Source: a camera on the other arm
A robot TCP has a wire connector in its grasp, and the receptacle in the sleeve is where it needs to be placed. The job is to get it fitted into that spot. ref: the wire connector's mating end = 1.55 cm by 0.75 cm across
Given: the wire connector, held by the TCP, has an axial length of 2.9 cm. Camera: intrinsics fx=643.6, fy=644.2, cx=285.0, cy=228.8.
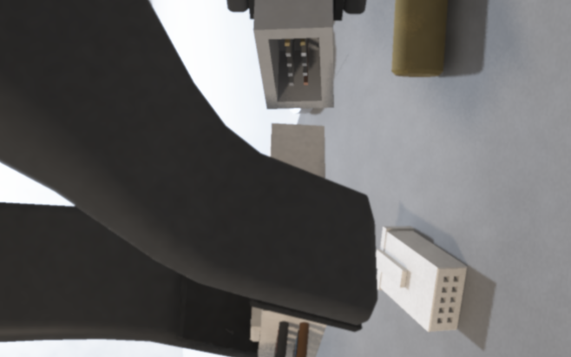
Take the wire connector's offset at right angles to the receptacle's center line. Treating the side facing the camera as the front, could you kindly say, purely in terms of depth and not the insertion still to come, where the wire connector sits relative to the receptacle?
In front of it
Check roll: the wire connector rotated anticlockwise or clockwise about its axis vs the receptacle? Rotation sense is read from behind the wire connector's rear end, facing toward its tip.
Clockwise
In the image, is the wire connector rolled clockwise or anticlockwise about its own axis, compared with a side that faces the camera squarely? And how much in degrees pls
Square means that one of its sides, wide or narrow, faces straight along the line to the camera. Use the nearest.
Clockwise, 4 deg
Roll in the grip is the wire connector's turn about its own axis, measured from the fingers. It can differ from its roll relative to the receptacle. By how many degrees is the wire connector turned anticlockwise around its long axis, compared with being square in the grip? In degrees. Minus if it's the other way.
32
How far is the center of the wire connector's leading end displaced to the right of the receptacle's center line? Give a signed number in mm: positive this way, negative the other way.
0
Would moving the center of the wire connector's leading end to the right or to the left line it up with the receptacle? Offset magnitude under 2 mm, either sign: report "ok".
ok
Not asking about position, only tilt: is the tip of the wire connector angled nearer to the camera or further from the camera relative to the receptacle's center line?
Further
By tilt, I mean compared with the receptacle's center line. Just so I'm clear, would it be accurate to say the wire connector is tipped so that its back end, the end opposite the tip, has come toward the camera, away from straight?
Yes
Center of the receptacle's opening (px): (296, 72)
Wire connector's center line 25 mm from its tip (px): (291, 309)
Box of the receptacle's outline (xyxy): [268, 37, 321, 102]
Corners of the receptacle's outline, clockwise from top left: (268, 39), (319, 37), (321, 100), (277, 102)
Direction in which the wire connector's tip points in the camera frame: [0.02, -0.87, 0.50]
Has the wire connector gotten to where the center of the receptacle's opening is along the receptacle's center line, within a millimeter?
No
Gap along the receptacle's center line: 17 mm
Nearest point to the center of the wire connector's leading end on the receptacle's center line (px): (294, 162)
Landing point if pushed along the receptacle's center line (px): (295, 64)
